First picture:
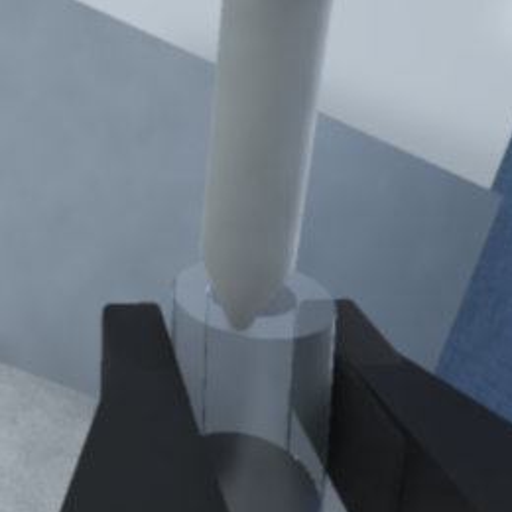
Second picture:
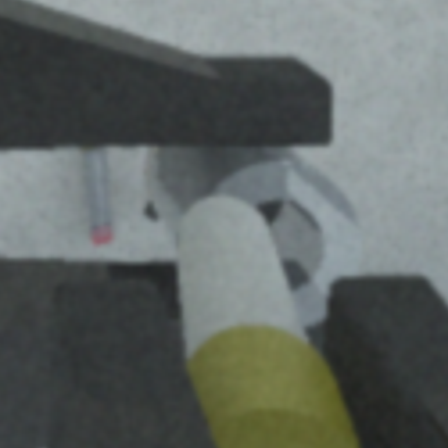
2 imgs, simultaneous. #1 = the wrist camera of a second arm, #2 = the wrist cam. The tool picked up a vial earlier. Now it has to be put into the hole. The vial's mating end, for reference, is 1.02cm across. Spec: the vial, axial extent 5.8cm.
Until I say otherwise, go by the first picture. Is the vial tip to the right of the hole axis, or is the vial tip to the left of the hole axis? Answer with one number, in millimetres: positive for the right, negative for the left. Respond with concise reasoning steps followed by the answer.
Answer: Leading end at (238, 323), hole at (251, 293)
Gap along the axis ≈ 0.4 mm
Pushed straight in, it lands at (238, 326)
Its miss has a component of 11.4 px to the left
Scale that way ≈ 8.64 px/mm
Offset = 11.4 / 8.64 = 1.3 mm
Answer: -1.3
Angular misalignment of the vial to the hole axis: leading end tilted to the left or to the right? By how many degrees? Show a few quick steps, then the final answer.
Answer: Leading end at (238, 323)
30 mm back along its center line: (267, 77)
If it were straight, that would be at (248, 64)
The difference has a component of 18.9 px to the right
At about 9.97 px/mm, that's 18.9 / 9.97 = 1.9 mm
Its rear end leans asin(1.9 / 30) = 4° that way, so its leading end points to the left
Answer: left, 4 deg
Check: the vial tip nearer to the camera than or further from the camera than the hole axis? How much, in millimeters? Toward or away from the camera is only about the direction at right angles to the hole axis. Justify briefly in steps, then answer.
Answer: The first picture: leading end at (238, 323), hole at (251, 293)
The second picture: leading end at (217, 215), hole at (278, 246)
Let g be the gap along the axis, d the offset away from the first picture's camera, and s the offset to the right in the first picture
s ≈ -1.3 mm
In the first picture it looks -3.4 mm out along the axis: 0.89 g + 0.46 d = -3.4
In the second picture it looks -6.8 mm out along the axis: 0.42 g + 0.78 d + 0.46 s = -6.8
Solving: g = 0.4 mm, d = -8.2 mm
Answer: nearer, 8.2 mm
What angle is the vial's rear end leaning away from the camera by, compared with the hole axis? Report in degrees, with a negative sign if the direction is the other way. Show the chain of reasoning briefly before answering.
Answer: If it were straight, the vial would be seen about 60° from end-on
It's seen about 51° from end-on
Its rear end leans 60 - 51 = 9° nearer to the camera, so its leading end points further from the camera
Answer: -9
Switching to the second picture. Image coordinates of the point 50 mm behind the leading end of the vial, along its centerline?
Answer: (265, 436)
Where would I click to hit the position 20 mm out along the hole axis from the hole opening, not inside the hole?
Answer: (339, 315)
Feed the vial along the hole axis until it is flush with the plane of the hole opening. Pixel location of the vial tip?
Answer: (216, 214)
